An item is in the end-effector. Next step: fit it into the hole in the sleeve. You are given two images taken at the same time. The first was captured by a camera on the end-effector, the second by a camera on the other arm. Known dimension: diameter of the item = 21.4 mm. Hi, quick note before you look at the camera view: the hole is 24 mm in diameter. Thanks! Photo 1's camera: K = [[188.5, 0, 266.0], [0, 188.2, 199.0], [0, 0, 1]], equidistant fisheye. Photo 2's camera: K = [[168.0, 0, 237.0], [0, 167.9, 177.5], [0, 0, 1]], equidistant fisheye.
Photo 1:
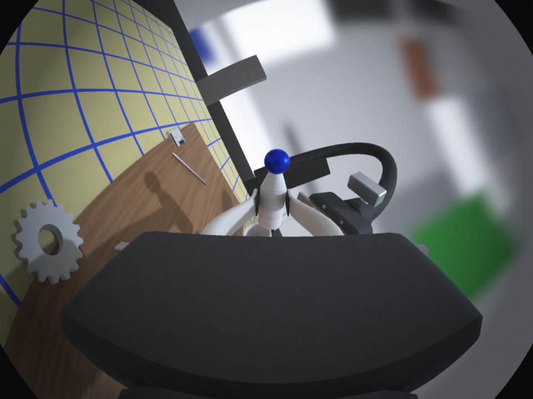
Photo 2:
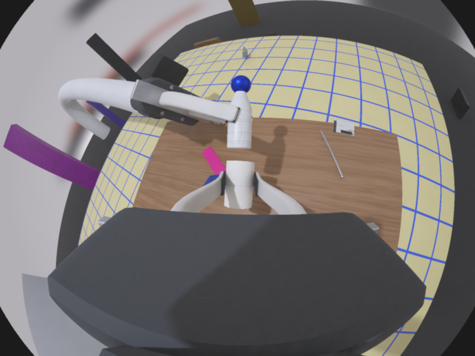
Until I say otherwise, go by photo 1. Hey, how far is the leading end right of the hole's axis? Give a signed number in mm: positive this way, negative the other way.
+11.8

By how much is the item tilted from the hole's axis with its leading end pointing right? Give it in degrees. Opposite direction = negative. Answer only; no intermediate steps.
-6

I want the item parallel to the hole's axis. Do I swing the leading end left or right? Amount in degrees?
right, 6°

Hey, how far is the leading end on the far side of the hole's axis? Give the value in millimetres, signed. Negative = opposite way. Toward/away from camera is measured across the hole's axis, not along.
+3.3

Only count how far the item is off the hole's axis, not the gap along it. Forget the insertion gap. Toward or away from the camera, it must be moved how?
Toward the camera
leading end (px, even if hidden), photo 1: (269, 221)
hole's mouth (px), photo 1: (257, 232)
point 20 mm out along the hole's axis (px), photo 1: (256, 217)
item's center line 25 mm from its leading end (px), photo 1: (272, 200)
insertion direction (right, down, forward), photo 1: [0.02, 0.79, 0.61]
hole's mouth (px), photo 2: (240, 161)
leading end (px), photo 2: (239, 148)
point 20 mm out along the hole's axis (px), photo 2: (241, 141)
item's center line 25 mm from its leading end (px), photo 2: (239, 120)
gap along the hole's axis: 11.3 mm
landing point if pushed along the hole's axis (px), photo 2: (238, 160)
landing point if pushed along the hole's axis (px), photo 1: (269, 229)

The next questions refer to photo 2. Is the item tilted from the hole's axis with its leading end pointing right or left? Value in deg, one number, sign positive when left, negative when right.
-2

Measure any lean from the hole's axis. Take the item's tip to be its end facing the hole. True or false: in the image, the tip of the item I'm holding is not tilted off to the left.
True
